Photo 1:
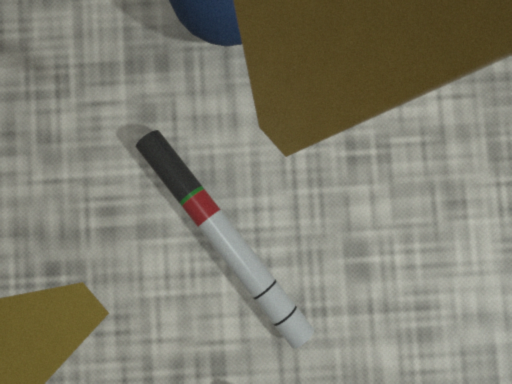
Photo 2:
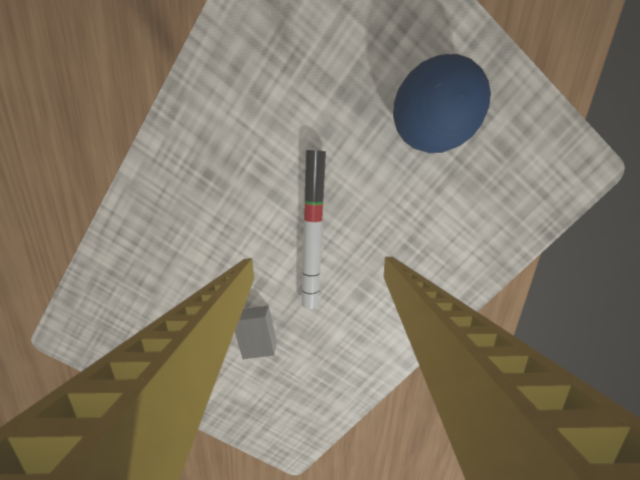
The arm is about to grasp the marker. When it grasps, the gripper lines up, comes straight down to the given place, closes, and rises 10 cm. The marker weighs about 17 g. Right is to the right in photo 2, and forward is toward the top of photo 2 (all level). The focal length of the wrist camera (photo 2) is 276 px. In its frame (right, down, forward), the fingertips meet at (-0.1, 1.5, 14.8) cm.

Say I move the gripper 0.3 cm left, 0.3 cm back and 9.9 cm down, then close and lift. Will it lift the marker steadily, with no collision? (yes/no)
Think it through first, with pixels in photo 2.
Open fingertips: (274, 224) and (354, 223)
Their height above the table: 0.4 cm
Way in: clear.
The fingers overlap it by 1.2 cm from their tips.
Width at the pads: 1.6 cm
Once gripped, the pads press on it head-on.
Weight: about 17 g
Center of mass: (312, 234), 0.8 cm horizontally from the middle of where it's gripped
The pads can hold that.
Answer: yes
